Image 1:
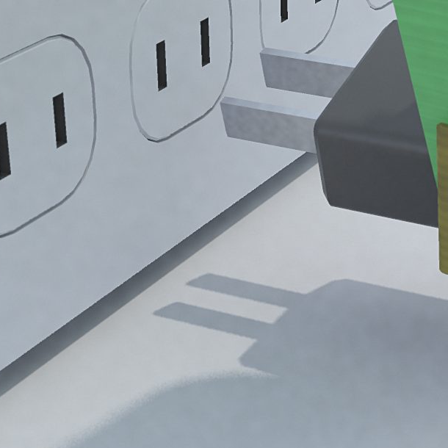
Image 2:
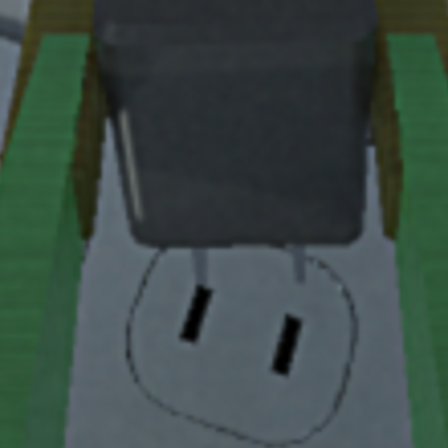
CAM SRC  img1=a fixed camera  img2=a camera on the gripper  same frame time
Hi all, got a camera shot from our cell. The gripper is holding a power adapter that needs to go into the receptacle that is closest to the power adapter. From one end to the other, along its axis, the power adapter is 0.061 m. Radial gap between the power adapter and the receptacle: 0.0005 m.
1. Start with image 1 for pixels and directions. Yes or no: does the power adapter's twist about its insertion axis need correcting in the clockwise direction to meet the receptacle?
Yes
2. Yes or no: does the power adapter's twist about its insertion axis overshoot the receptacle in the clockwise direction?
No
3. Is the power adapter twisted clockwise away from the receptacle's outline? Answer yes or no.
No
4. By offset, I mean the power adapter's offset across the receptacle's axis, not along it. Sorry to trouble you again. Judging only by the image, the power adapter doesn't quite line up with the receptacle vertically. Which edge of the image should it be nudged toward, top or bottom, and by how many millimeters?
Top, 4.2 mm
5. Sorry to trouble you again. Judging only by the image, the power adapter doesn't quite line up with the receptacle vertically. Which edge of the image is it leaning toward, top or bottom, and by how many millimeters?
Bottom, 4.2 mm
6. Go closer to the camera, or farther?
Closer.
